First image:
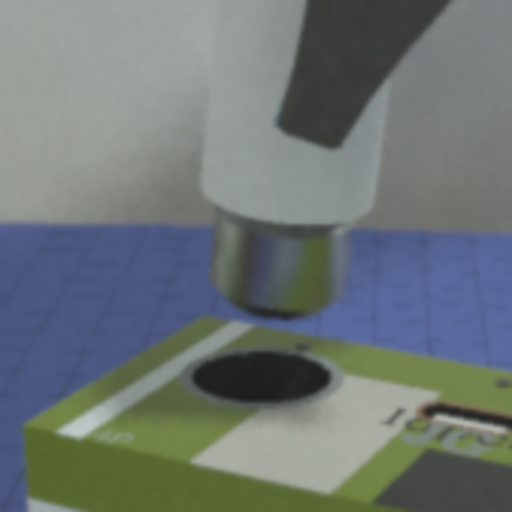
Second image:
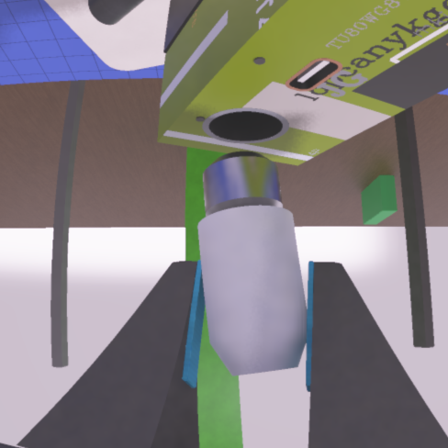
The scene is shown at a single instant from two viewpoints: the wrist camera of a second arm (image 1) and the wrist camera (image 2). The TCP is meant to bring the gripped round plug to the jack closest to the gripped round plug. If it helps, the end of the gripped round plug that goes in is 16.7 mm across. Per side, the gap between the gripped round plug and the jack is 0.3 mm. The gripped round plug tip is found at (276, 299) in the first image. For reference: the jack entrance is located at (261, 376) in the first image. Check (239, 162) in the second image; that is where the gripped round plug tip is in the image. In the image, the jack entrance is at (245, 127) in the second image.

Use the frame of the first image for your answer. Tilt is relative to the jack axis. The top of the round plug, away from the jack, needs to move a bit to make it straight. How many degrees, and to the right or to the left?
5° to the left

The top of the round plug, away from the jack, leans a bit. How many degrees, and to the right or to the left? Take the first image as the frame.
5° to the right

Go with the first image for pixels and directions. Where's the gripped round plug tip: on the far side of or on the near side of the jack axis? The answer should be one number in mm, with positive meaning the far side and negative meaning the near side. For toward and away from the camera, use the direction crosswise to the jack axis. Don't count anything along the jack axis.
+1.4

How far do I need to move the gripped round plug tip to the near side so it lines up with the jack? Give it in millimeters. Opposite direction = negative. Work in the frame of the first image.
+1.4

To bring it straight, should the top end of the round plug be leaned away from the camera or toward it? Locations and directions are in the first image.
Lean it 5 degrees away from the camera.

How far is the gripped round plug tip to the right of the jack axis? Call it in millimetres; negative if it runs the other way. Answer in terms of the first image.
+1.7
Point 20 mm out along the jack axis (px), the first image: (261, 219)
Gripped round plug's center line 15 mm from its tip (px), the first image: (288, 184)
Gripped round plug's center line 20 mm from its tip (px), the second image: (248, 249)
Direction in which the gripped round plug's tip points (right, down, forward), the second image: [-0.16, -0.95, 0.26]
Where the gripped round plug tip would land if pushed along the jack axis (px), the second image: (239, 124)
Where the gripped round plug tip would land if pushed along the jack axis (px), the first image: (275, 372)

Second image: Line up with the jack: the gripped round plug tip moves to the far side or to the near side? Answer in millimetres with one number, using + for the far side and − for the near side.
+1.7

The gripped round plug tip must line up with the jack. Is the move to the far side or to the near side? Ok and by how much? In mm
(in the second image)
1.7 mm to the far side
